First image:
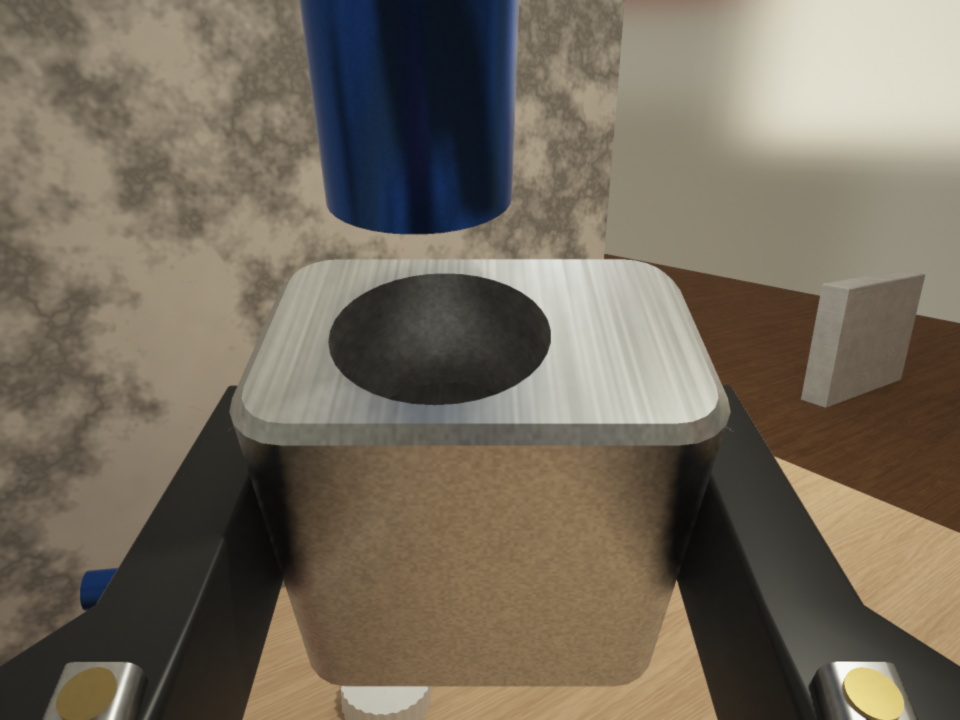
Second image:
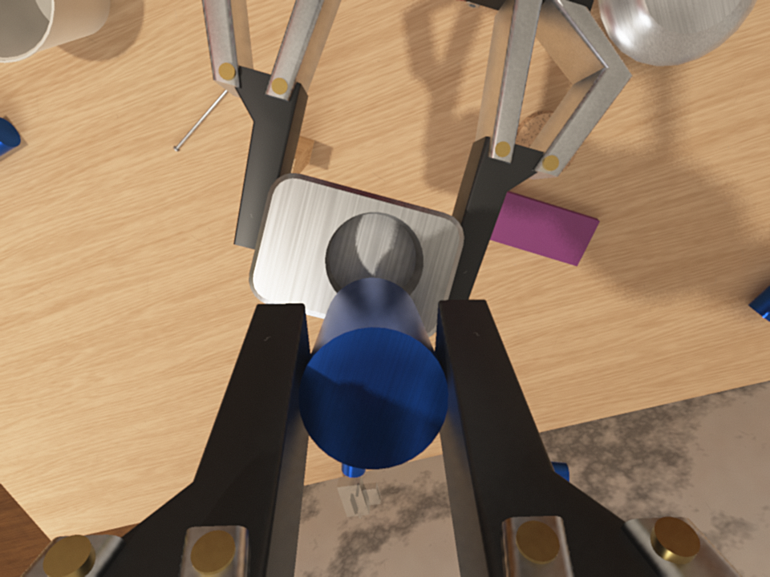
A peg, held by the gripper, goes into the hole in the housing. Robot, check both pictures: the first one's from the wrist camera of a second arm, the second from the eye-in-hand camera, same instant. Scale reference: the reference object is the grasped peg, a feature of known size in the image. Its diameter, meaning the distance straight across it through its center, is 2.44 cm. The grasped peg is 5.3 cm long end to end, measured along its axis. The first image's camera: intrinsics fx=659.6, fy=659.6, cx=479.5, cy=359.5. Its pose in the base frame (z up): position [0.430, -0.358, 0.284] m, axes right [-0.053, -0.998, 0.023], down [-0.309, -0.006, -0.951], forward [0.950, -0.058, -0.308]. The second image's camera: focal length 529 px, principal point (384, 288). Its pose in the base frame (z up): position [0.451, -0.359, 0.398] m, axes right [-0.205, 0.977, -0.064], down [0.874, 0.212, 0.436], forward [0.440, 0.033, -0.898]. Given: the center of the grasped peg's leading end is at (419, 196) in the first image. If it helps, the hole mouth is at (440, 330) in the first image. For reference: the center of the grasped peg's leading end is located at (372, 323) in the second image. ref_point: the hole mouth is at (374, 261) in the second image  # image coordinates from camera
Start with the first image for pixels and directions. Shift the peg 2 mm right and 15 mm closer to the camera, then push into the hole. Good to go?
Not yet. Swing the peg's rear end 3.4° closer to the camera, pivoting on its tip. Then make that move, and push it straight in.
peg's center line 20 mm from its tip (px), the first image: (411, 28)
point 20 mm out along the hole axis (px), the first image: (433, 177)
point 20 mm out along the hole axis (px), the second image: (377, 267)
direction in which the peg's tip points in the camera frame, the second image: [-0.03, -0.17, 0.99]
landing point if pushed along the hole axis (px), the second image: (371, 316)
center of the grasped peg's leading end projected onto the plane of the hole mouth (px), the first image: (424, 267)

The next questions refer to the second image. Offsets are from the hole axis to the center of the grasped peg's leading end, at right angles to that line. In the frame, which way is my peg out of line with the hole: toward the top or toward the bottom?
bottom

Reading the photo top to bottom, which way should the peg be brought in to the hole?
Toward the top

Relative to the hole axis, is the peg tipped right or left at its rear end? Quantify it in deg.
left, 1.3°

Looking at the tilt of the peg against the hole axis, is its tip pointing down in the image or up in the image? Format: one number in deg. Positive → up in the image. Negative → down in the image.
3.2

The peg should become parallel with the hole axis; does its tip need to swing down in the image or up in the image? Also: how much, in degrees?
down, 3.2°
